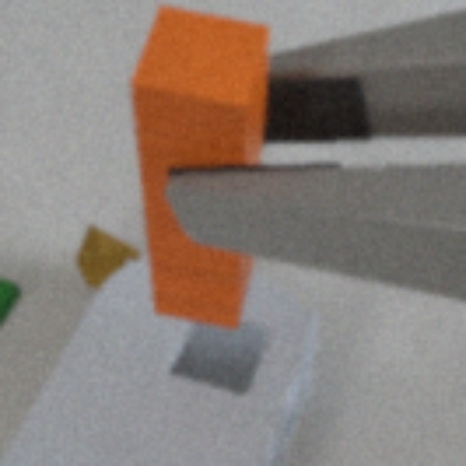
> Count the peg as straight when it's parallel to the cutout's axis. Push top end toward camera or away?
away
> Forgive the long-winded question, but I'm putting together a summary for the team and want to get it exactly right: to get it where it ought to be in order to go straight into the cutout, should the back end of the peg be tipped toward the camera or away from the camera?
Away
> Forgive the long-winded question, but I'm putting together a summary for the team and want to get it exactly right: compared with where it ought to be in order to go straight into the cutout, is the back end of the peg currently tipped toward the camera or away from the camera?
Toward
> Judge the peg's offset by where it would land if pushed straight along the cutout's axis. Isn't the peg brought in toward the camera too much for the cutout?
No
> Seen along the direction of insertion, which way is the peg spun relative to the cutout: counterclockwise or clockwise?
It's spun counterclockwise.
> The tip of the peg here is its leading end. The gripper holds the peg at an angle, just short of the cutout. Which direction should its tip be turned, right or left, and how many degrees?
Right, 6 degrees
